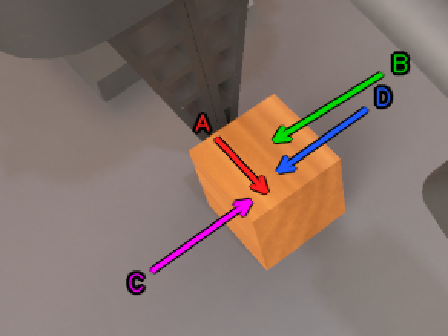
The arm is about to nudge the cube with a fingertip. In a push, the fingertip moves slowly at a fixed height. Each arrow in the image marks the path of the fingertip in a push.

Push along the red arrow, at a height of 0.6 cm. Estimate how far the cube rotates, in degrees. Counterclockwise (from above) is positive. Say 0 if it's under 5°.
0
